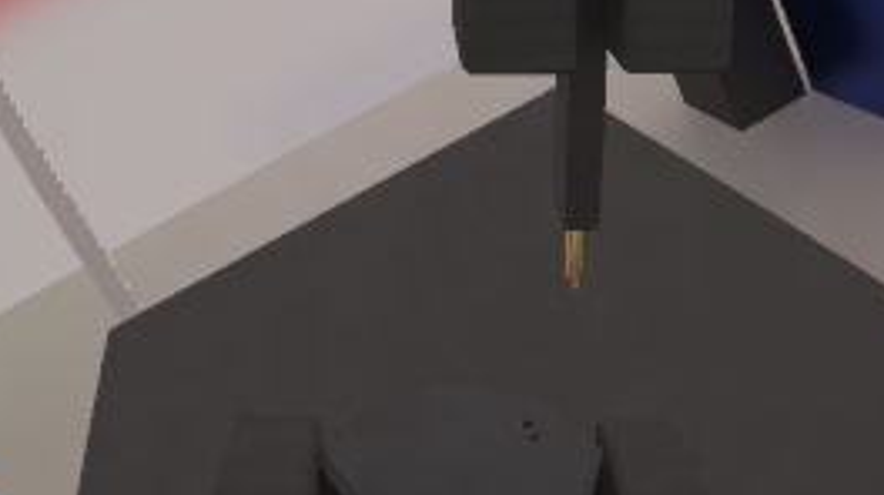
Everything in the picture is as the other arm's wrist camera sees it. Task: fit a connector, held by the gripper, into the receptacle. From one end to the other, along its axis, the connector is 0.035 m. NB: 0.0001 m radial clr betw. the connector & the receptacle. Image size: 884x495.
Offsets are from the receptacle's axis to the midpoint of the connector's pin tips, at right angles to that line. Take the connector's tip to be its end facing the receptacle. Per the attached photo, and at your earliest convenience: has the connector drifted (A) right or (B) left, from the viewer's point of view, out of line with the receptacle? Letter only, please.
A

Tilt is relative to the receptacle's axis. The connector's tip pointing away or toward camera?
away
